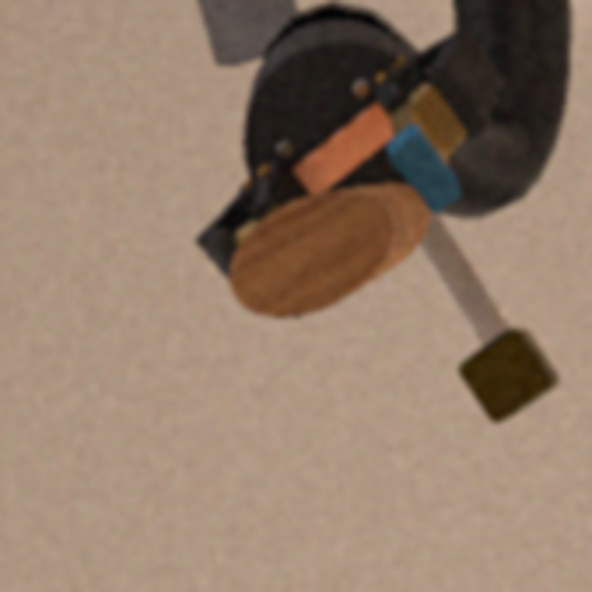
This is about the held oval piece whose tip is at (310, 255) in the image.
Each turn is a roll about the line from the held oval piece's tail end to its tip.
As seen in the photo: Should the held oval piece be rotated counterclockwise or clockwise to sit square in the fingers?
counterclockwise
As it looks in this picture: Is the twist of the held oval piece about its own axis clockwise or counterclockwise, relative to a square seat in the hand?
clockwise
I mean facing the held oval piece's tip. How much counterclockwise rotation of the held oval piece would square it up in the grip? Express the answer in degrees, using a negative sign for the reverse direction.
9
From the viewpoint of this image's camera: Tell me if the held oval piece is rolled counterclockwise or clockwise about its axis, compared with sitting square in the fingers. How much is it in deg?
clockwise, 9°
